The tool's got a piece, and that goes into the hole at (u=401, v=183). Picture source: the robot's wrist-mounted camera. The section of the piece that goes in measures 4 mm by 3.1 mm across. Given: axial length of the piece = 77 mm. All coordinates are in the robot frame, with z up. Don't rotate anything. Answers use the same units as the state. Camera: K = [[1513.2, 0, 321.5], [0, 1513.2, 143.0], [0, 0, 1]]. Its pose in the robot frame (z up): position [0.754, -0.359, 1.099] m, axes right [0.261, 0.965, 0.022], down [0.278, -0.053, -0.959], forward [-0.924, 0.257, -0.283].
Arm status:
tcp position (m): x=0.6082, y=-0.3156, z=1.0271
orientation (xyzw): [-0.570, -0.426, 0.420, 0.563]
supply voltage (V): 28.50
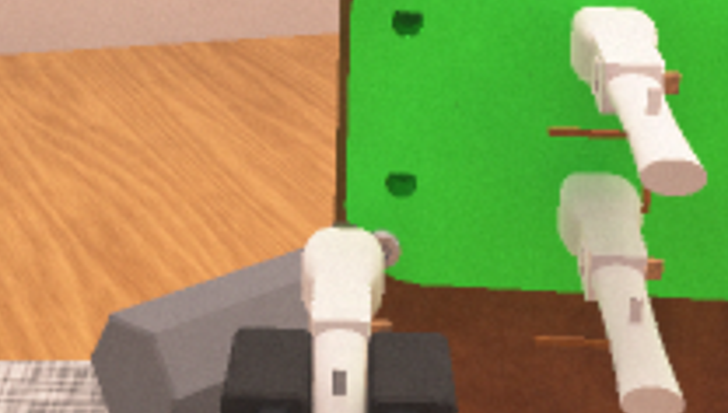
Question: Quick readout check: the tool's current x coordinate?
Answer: 0.6082
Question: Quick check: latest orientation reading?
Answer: [-0.570, -0.426, 0.420, 0.563]
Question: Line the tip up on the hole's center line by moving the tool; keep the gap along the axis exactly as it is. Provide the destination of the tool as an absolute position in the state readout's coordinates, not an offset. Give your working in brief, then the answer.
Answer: Now at x=0.6082, y=-0.3156, z=1.0271
Move by x=0.0028, y=0.0076, z=0.0071
x: 0.6082 + 0.0028 = 0.6110
y: -0.3156 + 0.0076 = -0.3080
z: 1.0271 + 0.0071 = 1.0342
Answer: x=0.6110, y=-0.3080, z=1.0342
